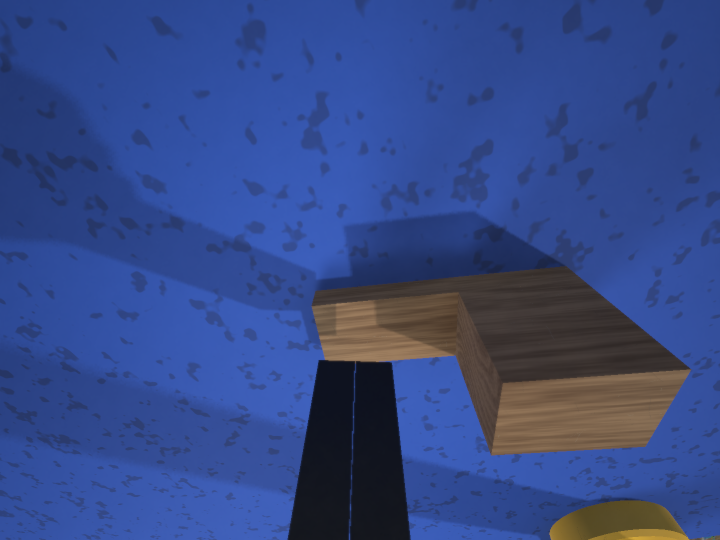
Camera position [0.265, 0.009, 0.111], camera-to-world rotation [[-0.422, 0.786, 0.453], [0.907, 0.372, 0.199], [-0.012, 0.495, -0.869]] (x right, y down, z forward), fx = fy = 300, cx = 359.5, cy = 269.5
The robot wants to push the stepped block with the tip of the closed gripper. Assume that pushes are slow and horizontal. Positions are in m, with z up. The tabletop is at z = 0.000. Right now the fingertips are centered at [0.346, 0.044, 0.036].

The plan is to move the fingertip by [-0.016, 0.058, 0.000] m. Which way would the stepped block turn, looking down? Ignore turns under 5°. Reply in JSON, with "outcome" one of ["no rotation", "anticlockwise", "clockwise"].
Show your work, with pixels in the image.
The push goes from [354, 379] to [511, 398].
In the image, it goes mostly right.
The center of mass is at [498, 343]. Projected to the push's height, it's at [512, 367].
The push's line passes below the center of mass.
Pushing right, below the center of mass, turns it counterclockwise.
Answer: {"outcome": "anticlockwise"}
